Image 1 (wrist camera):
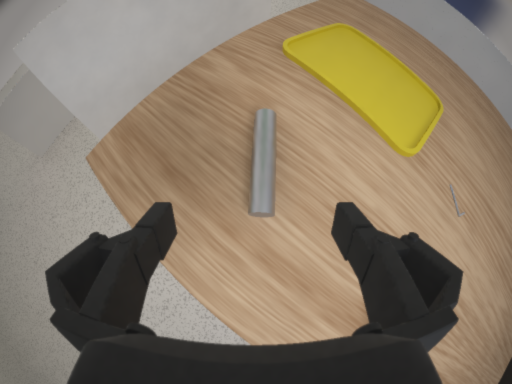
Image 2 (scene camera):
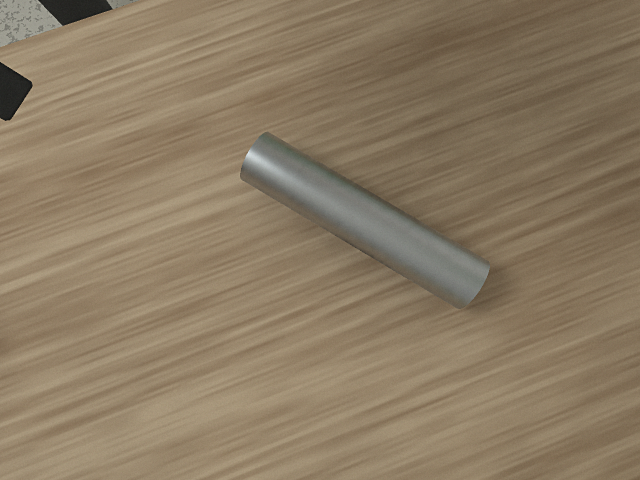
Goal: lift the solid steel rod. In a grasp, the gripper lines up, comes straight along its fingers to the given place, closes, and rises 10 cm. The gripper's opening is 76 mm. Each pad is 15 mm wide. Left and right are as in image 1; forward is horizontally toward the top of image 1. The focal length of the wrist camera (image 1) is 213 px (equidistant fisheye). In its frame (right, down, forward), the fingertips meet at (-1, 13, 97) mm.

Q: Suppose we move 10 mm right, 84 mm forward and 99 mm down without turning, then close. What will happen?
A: It's held firmly, and lifts cleanly.
